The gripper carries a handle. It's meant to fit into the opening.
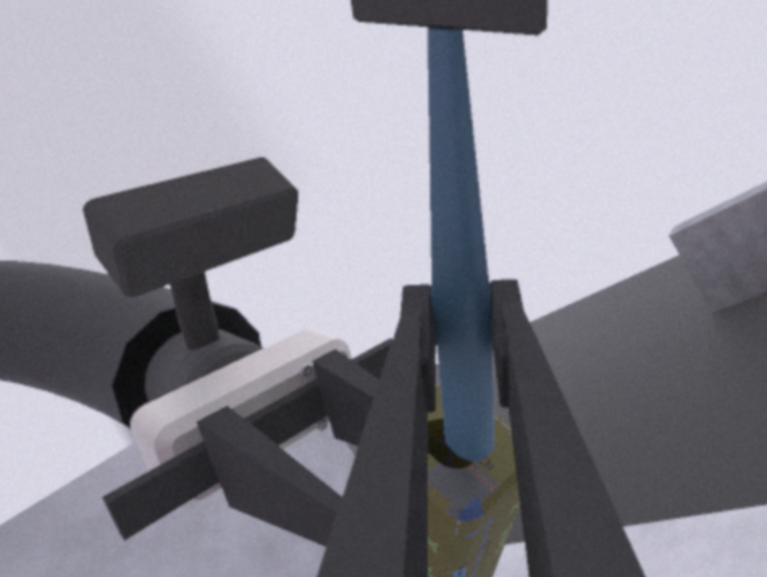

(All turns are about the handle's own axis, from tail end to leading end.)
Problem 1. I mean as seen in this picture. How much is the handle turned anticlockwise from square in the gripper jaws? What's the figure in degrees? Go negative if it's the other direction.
-29
